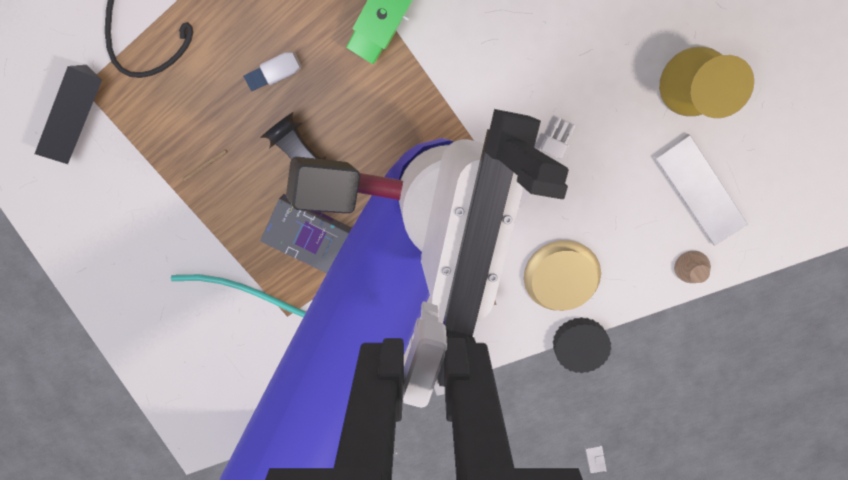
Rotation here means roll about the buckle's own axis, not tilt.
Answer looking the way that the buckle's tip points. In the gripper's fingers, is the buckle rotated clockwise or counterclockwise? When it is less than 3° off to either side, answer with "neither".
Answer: clockwise

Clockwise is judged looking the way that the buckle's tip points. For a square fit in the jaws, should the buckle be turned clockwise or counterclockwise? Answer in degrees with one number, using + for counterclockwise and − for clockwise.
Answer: 17
